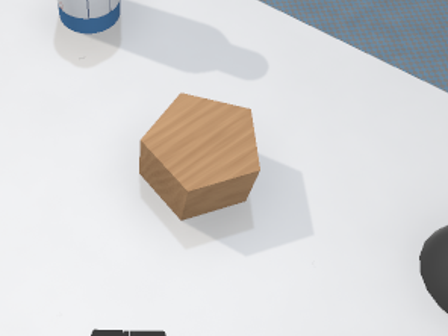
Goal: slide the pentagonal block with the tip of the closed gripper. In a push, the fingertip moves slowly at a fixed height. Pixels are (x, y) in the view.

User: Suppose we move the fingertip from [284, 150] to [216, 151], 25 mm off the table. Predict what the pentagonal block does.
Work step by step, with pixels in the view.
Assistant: In the view, it goes mostly left.
The center of mass is at [199, 156]. Projected to the push's height, it's at [200, 151].
The push's line passes through the center of mass.
Pushing left, through the center of mass, slides it with almost no turn.
Answer: It slides along with almost no turn.
